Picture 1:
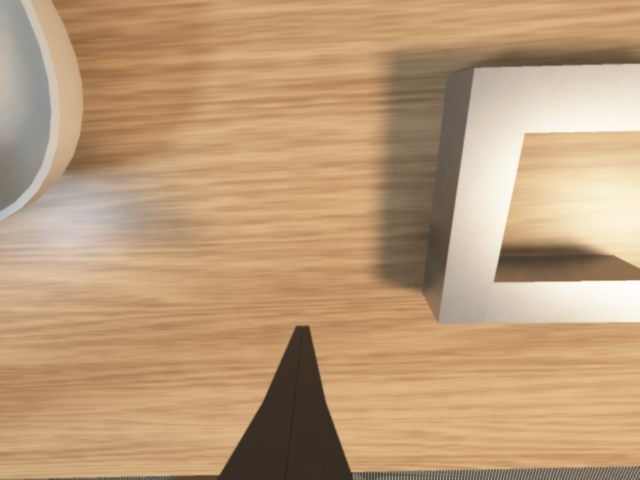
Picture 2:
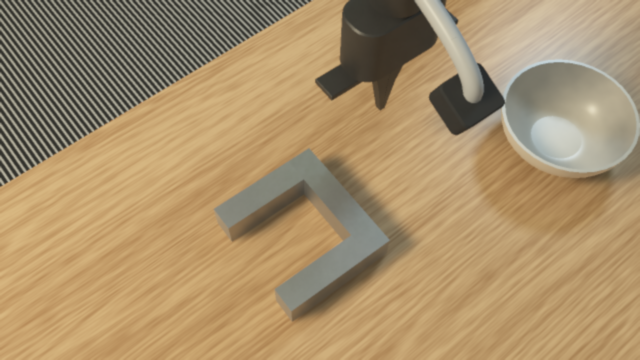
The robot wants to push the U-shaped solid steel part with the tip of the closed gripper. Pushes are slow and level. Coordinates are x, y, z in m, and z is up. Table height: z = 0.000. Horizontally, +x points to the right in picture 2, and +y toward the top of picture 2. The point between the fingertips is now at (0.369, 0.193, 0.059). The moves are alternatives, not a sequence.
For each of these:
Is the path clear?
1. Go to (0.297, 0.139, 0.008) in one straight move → No.
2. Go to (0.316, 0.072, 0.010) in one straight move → No.
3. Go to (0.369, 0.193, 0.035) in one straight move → Yes.
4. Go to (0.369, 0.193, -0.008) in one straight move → No.
